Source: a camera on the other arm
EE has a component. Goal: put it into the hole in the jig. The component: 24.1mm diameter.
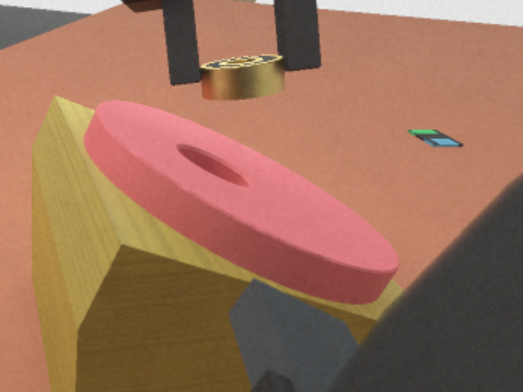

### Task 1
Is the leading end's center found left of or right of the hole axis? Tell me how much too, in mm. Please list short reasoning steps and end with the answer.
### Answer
Leading end at [243, 92], hole at [215, 164]
Gap along the axis ≈ 24.5 mm
Pushed straight in, it lands at [205, 163]
Its miss has a component of 9.1 px left
Scale that way ≈ 3.25 px/mm
Offset = 9.1 / 3.25 = 2.8 mm
=> Left, 2.8 mm
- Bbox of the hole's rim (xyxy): [179, 145, 250, 185]
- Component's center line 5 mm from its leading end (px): [241, 75]
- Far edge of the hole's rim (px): [218, 157]
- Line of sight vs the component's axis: 81 deg
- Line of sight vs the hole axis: 78 deg
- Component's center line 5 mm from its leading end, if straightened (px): [251, 77]
